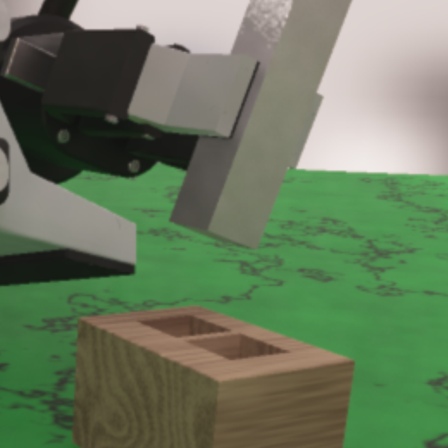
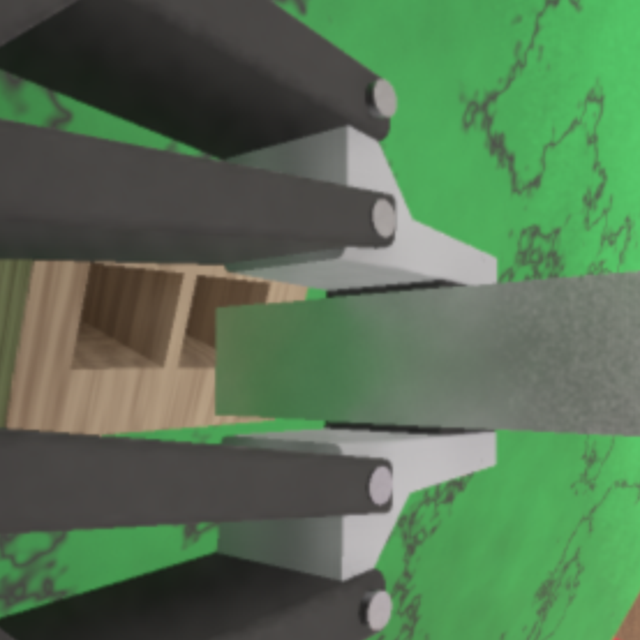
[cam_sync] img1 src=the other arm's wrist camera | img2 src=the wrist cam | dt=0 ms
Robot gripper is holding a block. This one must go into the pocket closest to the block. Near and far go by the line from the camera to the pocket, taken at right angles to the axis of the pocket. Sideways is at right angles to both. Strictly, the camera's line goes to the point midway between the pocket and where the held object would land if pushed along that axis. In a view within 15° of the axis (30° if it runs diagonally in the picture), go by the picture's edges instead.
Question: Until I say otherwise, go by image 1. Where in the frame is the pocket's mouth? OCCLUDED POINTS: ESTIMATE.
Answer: (183, 325)
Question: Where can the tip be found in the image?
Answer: (211, 235)
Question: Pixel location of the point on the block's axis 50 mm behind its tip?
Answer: (271, 77)
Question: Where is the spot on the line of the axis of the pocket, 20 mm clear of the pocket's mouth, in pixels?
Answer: (188, 265)
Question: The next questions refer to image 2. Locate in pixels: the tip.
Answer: (255, 363)
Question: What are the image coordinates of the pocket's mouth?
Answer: (129, 319)
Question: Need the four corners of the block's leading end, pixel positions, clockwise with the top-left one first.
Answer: (216, 307), (292, 316), (291, 412), (214, 415)
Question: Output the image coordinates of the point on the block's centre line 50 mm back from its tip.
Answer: (474, 359)
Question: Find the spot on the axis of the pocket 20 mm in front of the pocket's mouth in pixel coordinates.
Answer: (184, 349)
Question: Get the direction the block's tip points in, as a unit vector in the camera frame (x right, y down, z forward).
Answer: [-0.79, 0.01, 0.61]
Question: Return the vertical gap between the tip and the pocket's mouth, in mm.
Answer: 31.0 mm
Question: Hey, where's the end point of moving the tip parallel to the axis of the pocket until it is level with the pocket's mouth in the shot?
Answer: (166, 317)
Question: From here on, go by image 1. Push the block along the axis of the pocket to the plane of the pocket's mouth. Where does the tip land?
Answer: (203, 332)
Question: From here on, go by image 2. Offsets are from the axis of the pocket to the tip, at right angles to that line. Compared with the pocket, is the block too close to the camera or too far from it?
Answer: Too far
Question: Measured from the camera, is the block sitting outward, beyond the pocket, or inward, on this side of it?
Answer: Outward
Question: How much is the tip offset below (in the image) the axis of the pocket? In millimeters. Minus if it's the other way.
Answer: -4.1
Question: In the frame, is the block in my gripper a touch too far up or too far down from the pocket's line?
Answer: up
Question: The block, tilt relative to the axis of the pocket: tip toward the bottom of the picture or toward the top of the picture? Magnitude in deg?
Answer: Down, 19°
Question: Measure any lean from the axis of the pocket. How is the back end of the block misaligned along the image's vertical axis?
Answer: Tilted up
